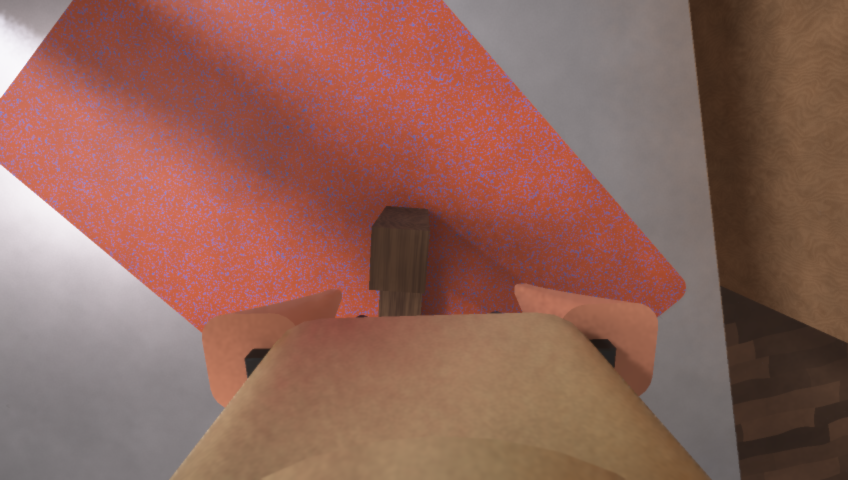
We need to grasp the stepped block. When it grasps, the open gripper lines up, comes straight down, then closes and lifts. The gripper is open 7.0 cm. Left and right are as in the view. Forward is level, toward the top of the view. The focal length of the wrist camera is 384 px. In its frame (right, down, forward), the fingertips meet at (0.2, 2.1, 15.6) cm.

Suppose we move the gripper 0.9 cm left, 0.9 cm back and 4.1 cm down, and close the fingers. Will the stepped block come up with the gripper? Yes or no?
Yes
